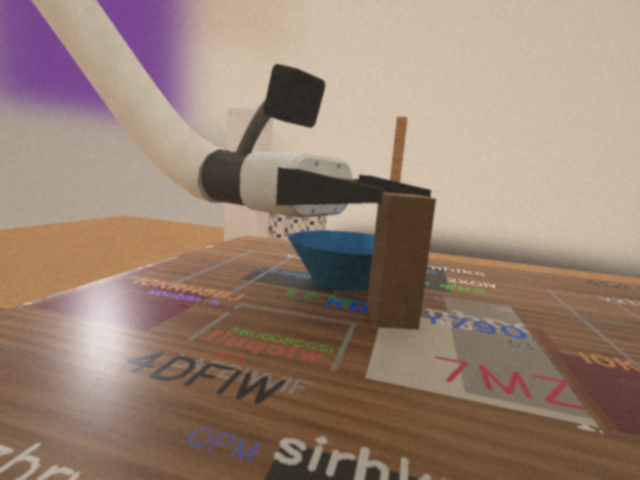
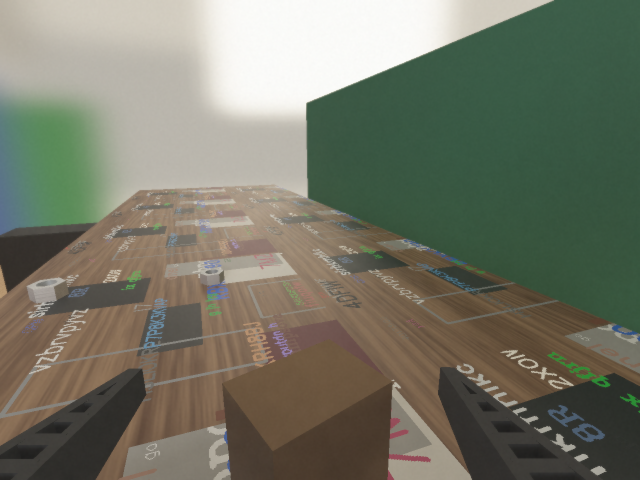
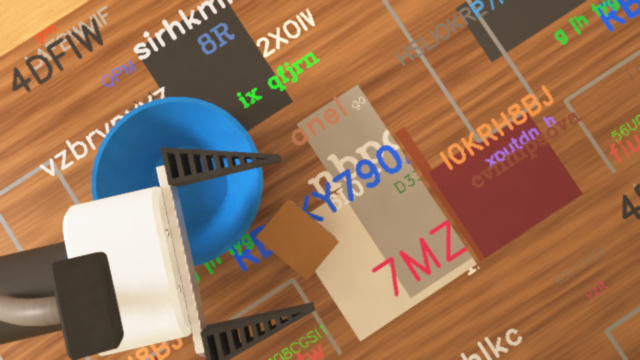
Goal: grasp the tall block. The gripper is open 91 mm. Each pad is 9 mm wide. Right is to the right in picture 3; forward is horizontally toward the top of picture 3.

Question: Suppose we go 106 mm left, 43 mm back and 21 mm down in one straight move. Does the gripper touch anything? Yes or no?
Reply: No
